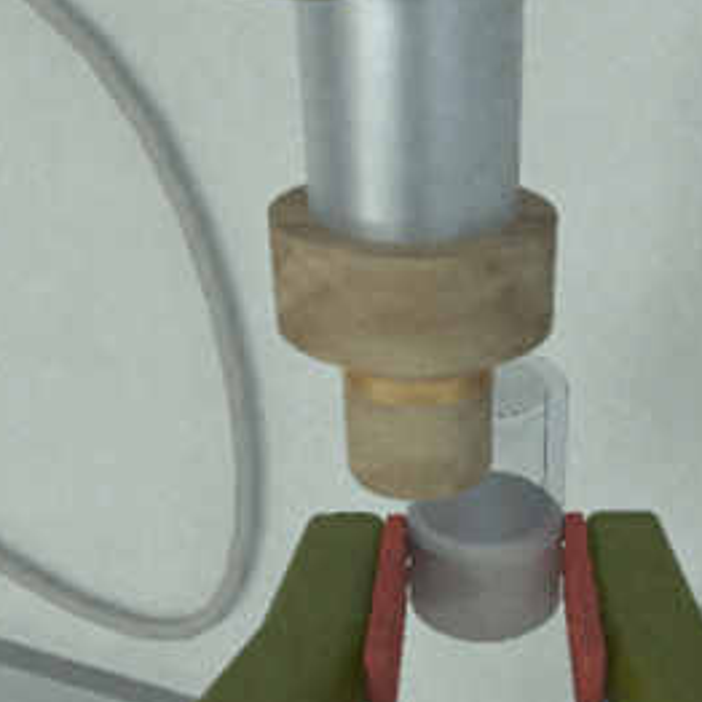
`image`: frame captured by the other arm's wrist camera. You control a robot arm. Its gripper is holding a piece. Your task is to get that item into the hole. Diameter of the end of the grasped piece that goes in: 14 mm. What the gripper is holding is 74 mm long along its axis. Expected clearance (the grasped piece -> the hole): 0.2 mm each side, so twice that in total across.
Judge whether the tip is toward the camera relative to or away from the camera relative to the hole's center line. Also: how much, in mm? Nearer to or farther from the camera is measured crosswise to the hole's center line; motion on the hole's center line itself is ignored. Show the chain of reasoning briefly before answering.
Tip at (420, 466), hole at (484, 383)
Gap along the axis ≈ 1.2 mm
Pushed straight in, it lands at (421, 476)
Its miss has a component of 91.9 px toward the camera
Scale that way ≈ 4.77 px/mm
Offset = 91.9 / 4.77 = 19.3 mm
Answer: toward, 19.3 mm
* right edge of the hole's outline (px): (548, 382)
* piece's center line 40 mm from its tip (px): (411, 33)
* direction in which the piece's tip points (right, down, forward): [-0.05, 0.86, 0.50]
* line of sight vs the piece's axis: 61°
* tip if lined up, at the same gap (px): (484, 373)
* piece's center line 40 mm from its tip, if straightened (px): (402, 38)
